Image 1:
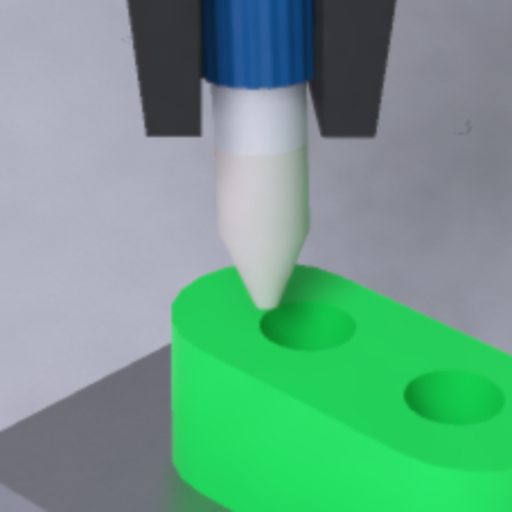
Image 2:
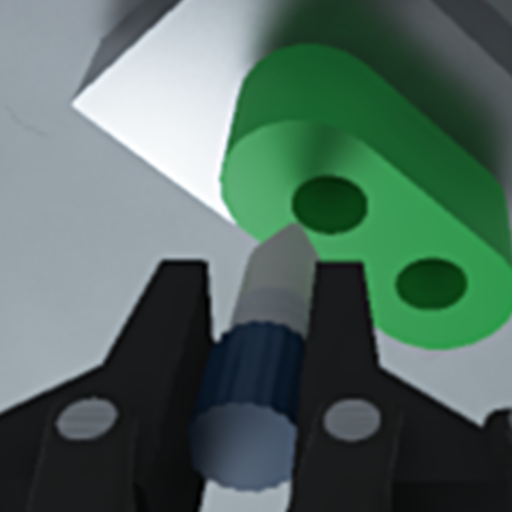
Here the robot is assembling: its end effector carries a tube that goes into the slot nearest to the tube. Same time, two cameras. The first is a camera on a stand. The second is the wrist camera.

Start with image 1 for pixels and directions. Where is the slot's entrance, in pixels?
[307, 325]
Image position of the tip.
[266, 304]
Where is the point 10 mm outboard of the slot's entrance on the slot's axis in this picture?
[310, 243]
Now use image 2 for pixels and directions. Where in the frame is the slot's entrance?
[329, 205]
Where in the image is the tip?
[294, 229]
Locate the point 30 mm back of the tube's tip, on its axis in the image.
[257, 394]
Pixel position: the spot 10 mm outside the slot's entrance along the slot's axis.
[325, 258]
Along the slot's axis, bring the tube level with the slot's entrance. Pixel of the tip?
[296, 212]
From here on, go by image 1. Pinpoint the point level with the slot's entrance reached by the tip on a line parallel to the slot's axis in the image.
[266, 332]
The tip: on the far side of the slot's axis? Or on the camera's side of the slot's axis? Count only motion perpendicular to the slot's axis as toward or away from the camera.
Camera's side
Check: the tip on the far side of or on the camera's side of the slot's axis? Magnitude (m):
Camera's side, 0.0016 m
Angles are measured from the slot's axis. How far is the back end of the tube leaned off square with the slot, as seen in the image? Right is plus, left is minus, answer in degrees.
-3°
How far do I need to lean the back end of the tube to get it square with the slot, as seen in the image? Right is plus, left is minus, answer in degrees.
3°
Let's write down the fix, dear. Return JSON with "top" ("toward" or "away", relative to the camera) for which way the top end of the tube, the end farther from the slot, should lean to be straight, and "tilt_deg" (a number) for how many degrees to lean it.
{"top": "toward", "tilt_deg": 7}
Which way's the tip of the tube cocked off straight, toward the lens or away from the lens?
Toward
